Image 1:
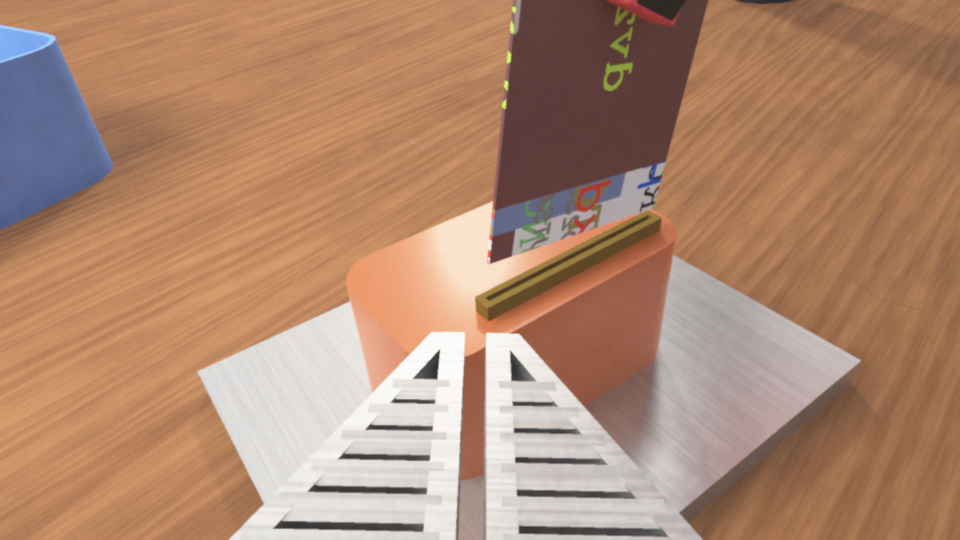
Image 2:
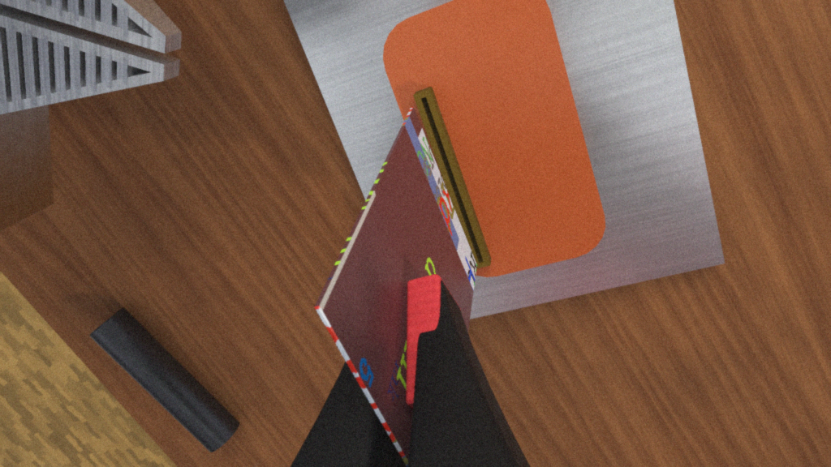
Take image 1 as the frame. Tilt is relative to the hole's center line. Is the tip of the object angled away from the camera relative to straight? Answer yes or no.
no
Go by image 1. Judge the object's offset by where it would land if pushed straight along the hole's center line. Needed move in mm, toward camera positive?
-1 mm
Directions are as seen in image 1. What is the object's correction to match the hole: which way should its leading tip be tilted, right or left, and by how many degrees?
Right, 7 degrees
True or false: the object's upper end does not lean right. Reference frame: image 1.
false
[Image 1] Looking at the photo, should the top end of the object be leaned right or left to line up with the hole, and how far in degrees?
Left, 7°
